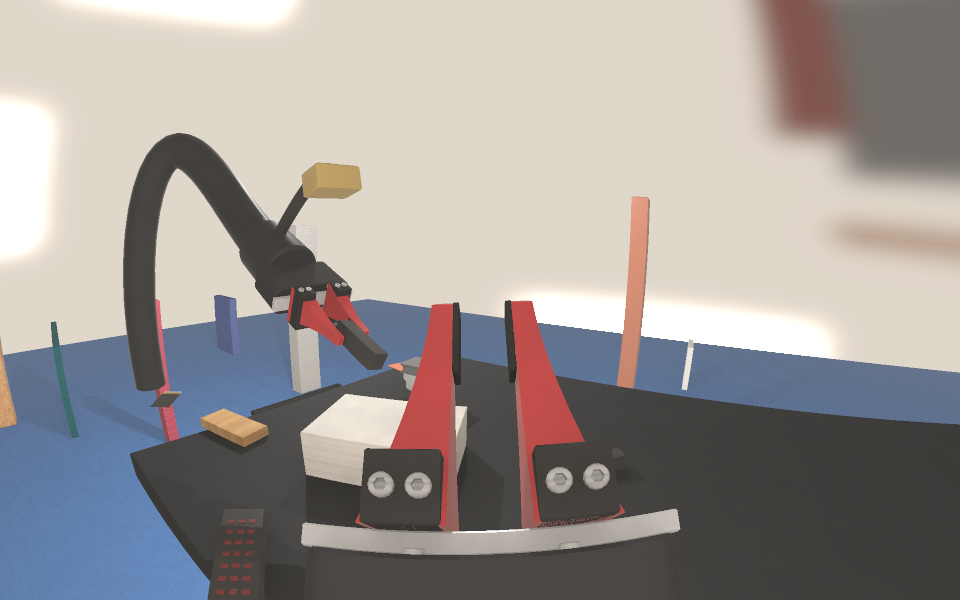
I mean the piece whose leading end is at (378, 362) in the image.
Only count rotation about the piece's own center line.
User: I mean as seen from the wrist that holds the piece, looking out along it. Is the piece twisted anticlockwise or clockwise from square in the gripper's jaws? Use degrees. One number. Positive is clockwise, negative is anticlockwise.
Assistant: -14
